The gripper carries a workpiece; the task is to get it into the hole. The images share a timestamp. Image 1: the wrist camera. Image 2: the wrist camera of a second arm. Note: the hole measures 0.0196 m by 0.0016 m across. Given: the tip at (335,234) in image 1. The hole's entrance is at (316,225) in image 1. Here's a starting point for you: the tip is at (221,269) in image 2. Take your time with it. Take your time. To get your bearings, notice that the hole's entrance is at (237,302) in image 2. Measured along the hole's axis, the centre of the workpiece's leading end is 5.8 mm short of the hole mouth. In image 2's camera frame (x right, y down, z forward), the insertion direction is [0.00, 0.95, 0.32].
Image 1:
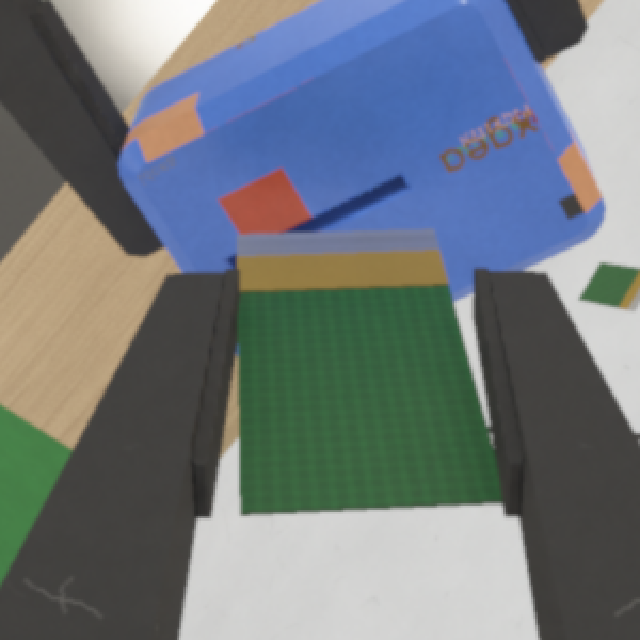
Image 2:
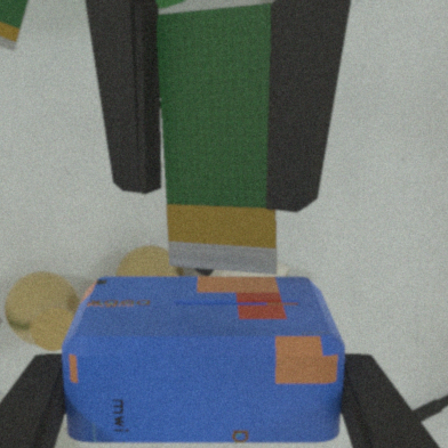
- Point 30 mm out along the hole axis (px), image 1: (310,395)
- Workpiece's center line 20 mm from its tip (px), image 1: (352,355)
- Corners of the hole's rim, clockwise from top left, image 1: (226,260), (401,175), (409,189), (234,273)
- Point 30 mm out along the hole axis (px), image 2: (240,111)
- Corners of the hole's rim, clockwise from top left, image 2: (176,300), (298,300), (299,304), (175,304)
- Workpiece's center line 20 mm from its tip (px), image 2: (216,140)
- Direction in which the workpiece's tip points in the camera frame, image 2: [0.04, 0.97, 0.24]
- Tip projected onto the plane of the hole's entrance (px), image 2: (221,304)
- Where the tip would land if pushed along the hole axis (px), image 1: (336,207)
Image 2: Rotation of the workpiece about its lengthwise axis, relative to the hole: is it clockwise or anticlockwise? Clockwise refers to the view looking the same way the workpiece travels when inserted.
Clockwise
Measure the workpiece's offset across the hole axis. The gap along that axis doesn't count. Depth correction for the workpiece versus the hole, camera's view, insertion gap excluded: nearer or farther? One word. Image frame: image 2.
farther
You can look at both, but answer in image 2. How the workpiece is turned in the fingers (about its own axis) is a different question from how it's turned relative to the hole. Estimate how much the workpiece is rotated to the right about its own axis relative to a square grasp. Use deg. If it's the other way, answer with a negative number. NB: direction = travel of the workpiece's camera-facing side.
-1
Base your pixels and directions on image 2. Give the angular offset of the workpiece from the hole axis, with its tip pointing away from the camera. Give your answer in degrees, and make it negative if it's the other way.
-4
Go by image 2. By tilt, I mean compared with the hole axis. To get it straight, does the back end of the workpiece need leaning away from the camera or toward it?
Toward the camera
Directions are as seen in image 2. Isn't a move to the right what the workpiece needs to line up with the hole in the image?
Yes
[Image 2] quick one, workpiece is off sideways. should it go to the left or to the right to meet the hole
to the right
